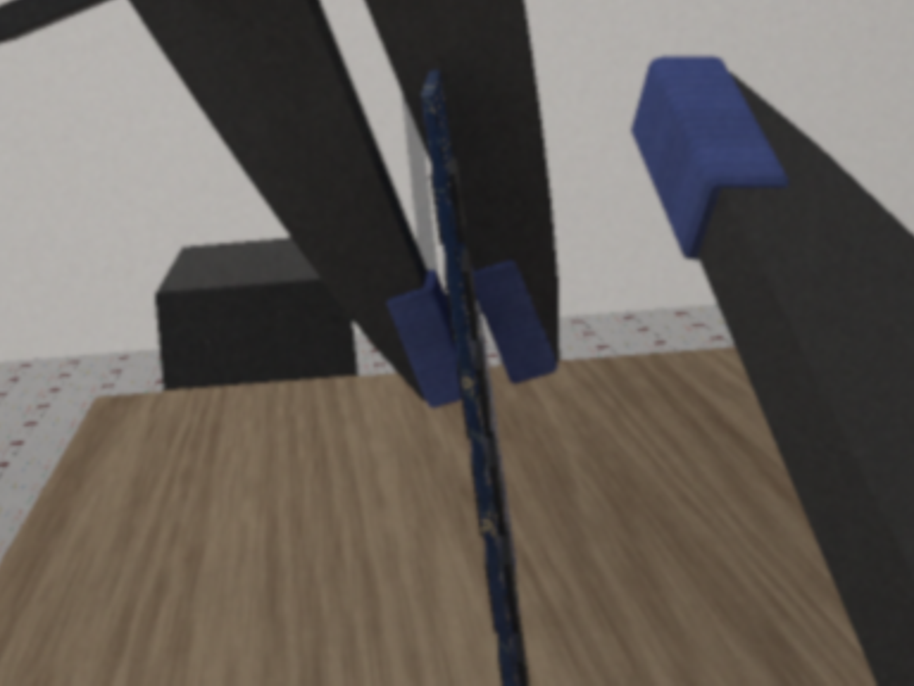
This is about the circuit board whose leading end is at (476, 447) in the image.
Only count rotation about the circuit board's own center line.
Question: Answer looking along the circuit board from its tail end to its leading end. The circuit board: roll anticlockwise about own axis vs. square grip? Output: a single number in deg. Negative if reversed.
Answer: 14
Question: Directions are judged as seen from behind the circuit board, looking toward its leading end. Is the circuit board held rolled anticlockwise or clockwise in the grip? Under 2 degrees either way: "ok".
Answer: Anticlockwise
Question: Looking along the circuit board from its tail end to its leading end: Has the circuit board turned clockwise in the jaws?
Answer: No
